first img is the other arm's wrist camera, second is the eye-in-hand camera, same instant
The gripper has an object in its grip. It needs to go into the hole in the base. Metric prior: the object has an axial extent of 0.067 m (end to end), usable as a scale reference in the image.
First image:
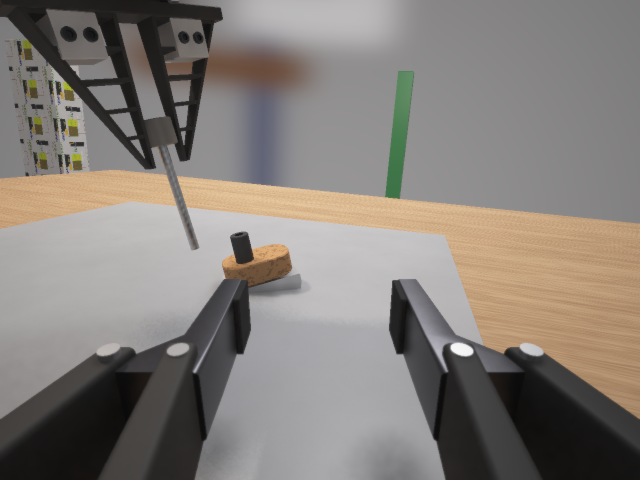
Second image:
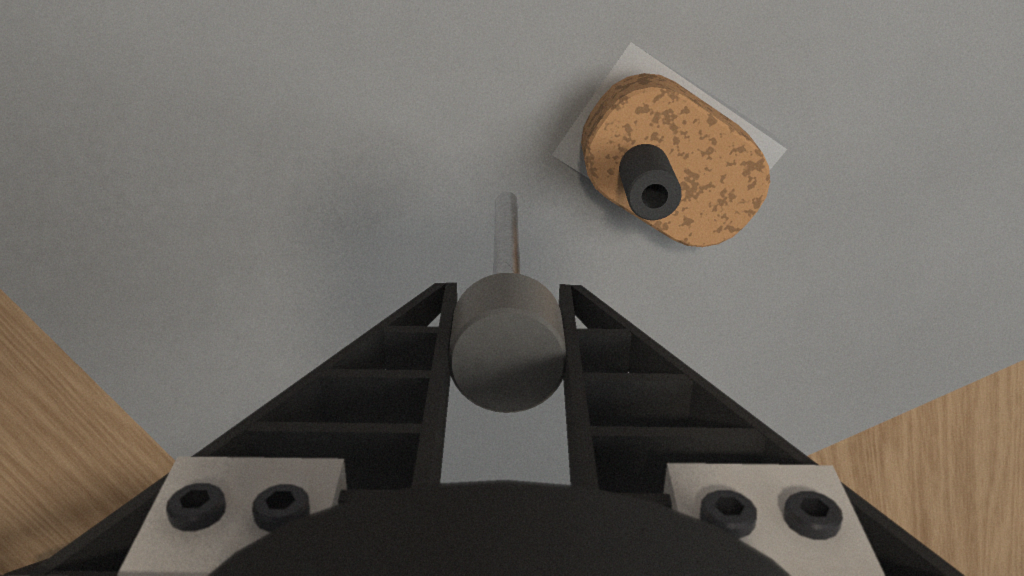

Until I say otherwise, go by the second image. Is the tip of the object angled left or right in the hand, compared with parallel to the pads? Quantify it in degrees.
Left, 1 degree

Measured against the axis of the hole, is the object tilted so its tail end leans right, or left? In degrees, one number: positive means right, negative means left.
1

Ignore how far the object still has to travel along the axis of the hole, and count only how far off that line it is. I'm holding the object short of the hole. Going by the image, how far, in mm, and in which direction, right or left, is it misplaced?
29.4 mm, left

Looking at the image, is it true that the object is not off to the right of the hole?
Yes

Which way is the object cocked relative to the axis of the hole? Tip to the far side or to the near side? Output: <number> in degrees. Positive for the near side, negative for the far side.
-4

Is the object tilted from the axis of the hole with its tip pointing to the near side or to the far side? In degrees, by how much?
Far side, 4 degrees

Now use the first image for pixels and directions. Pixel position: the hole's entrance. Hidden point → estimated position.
[238, 234]

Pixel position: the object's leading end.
[195, 248]

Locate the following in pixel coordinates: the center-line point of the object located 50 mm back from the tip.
[165, 155]

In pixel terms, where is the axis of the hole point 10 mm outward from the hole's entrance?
[234, 218]

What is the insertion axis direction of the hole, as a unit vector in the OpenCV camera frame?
[0.16, 0.93, 0.34]

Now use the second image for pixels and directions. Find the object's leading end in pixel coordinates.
[506, 202]

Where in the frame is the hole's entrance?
[654, 196]

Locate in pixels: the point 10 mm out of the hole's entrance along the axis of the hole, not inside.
[662, 215]

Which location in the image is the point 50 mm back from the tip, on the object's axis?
[507, 308]

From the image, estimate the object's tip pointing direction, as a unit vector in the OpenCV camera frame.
[-0.01, -0.40, 0.92]

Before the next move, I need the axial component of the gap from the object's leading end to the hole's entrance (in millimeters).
3.0 mm

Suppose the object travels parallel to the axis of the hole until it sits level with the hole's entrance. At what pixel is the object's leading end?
[506, 196]

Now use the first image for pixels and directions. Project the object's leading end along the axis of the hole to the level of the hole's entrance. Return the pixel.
[196, 253]
